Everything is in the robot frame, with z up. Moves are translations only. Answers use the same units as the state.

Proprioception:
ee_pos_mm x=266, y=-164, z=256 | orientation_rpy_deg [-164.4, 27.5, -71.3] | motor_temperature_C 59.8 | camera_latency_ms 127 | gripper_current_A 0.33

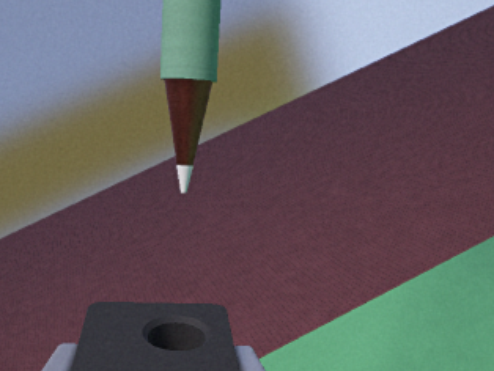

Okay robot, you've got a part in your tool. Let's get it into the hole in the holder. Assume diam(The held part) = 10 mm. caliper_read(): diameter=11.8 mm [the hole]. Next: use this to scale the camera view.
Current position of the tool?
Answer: x=266, y=-164, z=256
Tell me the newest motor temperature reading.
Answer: 59.8 C
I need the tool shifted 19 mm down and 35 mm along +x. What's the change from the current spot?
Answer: x=35, y=0, z=-19
